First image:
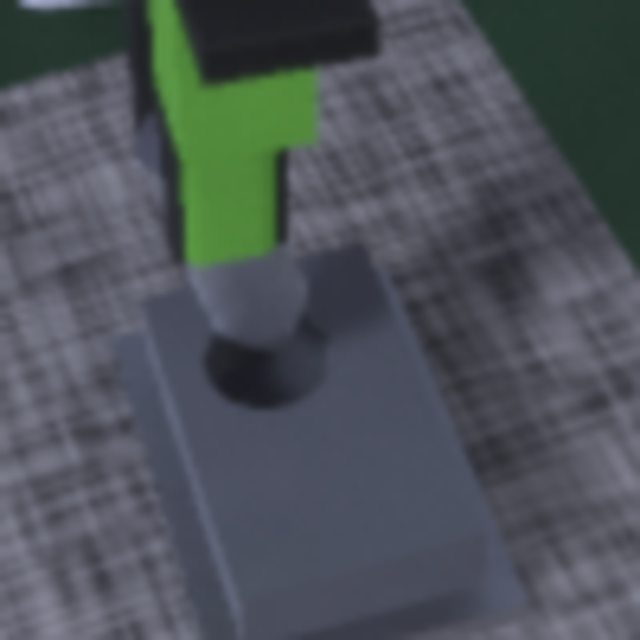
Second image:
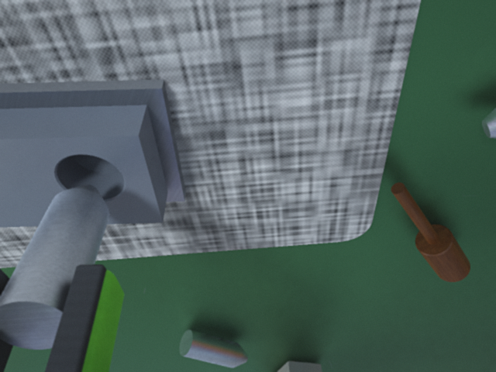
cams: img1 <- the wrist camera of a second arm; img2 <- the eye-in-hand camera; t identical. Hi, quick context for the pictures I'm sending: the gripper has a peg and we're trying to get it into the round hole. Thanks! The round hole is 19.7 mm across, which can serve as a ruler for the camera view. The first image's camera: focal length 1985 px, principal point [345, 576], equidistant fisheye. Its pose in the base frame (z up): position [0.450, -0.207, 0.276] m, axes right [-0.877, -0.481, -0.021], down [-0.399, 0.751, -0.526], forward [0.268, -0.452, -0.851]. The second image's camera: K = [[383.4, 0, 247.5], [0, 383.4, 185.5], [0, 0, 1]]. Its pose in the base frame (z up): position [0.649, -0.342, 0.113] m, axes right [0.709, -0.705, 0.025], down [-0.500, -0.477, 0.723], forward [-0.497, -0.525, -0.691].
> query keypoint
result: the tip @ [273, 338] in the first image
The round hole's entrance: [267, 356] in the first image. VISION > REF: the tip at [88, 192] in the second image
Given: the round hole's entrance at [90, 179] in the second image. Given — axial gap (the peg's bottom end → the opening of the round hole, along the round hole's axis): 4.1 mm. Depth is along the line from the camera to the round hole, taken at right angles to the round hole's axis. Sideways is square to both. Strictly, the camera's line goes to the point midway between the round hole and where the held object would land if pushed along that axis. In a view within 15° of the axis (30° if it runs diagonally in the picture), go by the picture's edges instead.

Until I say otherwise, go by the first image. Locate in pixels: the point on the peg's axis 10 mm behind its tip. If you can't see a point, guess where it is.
[256, 298]

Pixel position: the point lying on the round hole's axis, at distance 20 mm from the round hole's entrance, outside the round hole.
[260, 274]

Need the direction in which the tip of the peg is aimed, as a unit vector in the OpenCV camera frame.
[0.23, 0.52, 0.82]

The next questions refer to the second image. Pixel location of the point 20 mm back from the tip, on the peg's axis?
[69, 237]

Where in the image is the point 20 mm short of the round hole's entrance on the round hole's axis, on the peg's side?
[71, 232]

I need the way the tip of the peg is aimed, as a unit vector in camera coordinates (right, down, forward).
[-0.10, -0.57, 0.82]

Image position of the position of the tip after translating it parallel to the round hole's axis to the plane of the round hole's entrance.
[92, 182]

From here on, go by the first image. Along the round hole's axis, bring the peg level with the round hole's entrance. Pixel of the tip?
[274, 354]

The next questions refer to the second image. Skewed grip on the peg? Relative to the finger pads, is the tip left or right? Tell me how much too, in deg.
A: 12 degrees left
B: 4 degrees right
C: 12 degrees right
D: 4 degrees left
D

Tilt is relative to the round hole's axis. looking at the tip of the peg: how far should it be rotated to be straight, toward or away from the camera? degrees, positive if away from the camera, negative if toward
-12°

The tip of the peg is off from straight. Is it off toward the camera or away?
away

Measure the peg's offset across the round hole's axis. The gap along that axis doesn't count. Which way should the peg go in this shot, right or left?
It should go left.

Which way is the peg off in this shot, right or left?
It's off to the right.

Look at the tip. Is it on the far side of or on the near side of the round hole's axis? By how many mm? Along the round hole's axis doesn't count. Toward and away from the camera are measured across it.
1.1 mm to the far side
